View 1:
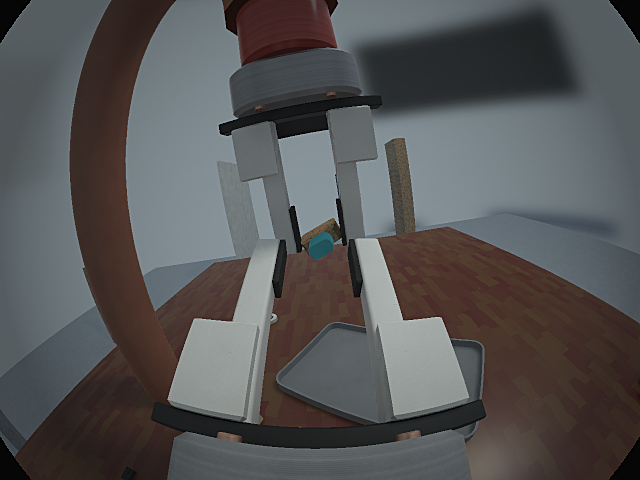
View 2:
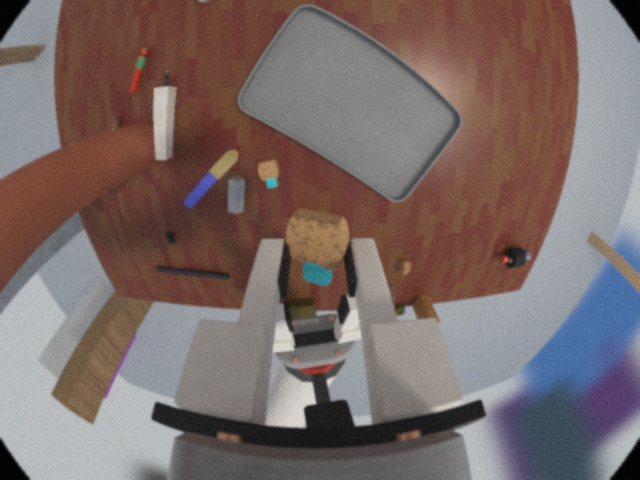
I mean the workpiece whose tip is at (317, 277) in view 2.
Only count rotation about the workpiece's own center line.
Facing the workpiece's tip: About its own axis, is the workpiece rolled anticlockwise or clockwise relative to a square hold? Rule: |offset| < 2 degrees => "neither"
anticlockwise
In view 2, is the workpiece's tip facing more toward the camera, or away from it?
away
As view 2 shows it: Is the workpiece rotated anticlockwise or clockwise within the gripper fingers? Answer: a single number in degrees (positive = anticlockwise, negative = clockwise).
-22
